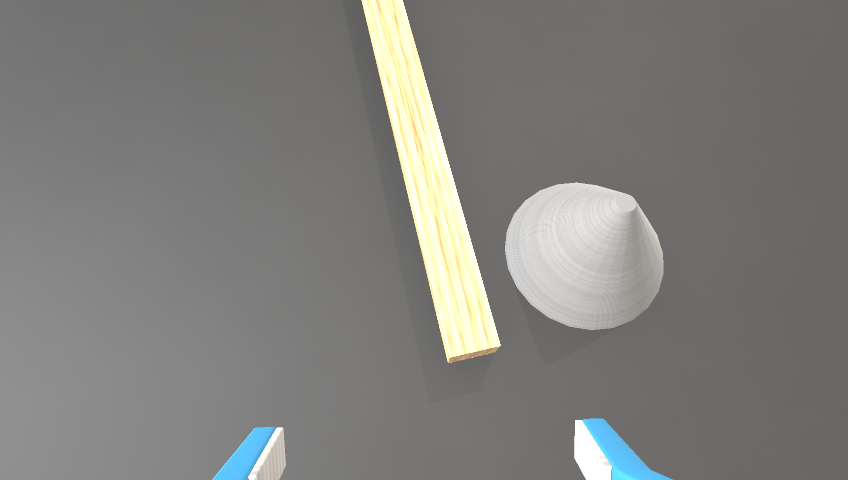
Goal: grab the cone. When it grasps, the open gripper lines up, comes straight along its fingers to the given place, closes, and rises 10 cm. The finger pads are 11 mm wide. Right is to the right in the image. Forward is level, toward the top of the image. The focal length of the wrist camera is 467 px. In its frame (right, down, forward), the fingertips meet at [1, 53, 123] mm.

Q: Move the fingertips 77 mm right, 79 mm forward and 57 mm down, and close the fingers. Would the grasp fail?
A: Yes
